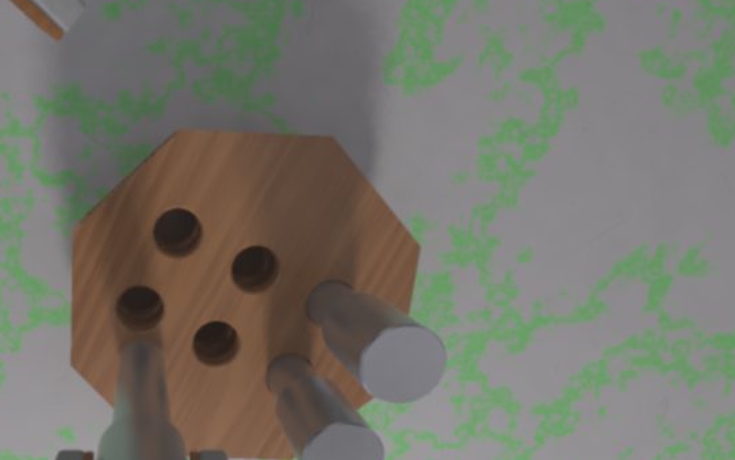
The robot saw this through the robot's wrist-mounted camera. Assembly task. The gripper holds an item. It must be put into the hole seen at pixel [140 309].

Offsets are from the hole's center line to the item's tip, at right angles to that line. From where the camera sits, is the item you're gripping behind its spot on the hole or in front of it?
Behind
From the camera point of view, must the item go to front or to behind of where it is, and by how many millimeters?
To front, 17 mm
